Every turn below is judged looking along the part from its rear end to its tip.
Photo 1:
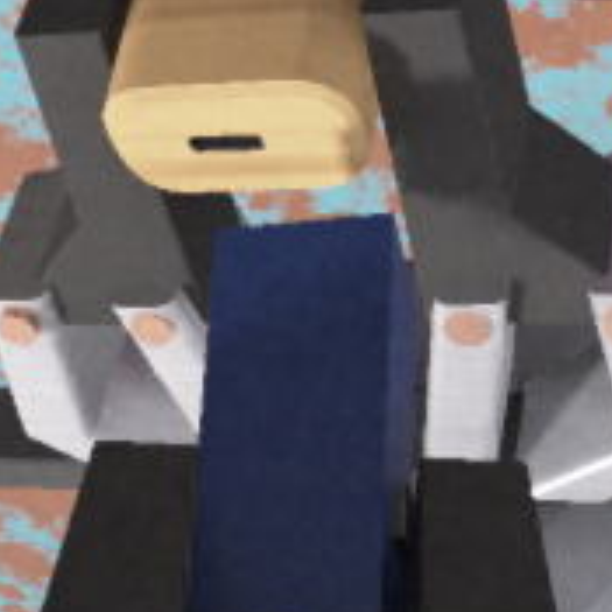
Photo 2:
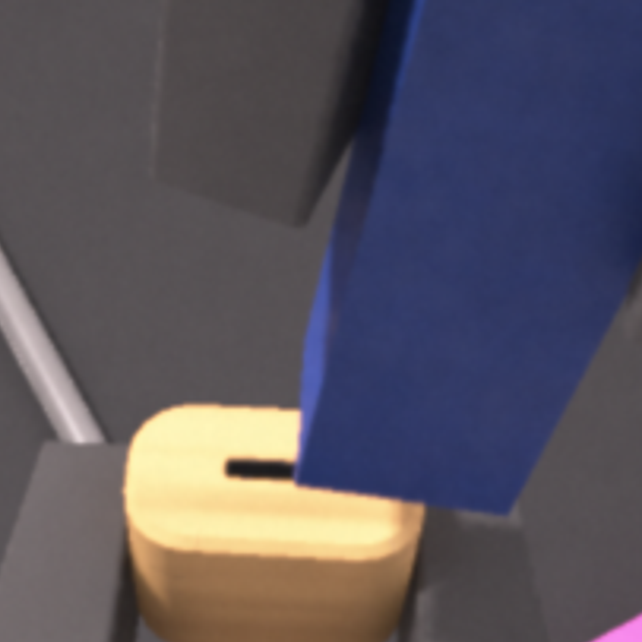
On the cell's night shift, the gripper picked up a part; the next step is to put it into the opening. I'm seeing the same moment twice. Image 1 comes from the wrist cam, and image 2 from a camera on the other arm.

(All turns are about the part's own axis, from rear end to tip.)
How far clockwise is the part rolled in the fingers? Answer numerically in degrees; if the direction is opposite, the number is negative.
-14
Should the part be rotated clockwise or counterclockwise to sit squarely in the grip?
clockwise
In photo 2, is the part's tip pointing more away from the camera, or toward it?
away
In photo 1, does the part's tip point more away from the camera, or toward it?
away
